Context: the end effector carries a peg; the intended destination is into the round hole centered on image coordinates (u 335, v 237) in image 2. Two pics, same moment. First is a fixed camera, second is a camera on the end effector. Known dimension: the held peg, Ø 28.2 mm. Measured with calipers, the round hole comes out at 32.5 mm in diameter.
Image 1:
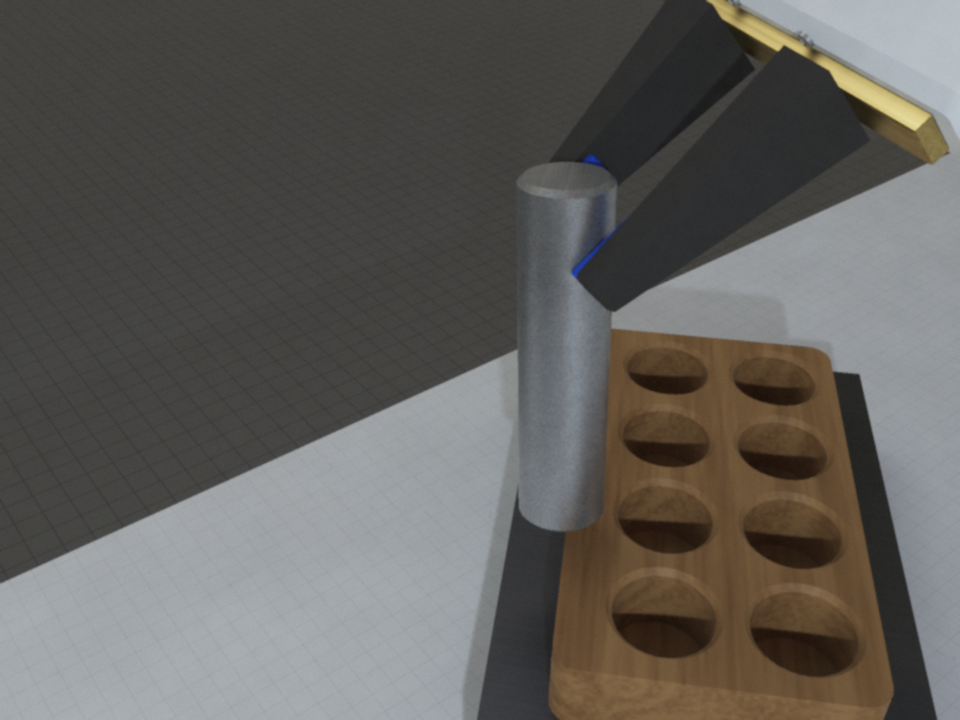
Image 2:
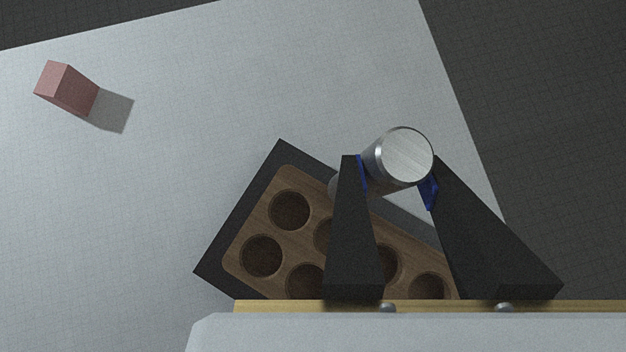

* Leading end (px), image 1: (561, 509)
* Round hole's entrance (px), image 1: (665, 514)
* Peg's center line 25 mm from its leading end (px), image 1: (562, 445)
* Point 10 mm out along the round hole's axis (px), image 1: (669, 493)
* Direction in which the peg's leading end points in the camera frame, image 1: [0.02, 0.88, 0.47]
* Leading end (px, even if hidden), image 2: (344, 190)
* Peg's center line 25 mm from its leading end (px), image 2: (352, 185)
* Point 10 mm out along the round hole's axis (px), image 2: (336, 237)
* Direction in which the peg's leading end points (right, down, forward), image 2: [-0.15, 0.18, 0.97]
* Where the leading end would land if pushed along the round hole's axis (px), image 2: (343, 192)
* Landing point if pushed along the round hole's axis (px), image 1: (559, 530)

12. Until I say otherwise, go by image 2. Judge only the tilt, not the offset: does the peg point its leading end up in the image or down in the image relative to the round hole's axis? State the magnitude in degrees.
1° up

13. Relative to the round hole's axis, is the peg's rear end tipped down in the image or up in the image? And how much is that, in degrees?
1° down

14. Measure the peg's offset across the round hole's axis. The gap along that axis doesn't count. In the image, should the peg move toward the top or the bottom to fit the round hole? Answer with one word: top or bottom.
bottom

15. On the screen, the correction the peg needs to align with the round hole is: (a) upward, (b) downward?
(b) downward

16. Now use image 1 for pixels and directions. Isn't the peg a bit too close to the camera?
Yes

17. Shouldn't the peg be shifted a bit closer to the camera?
No
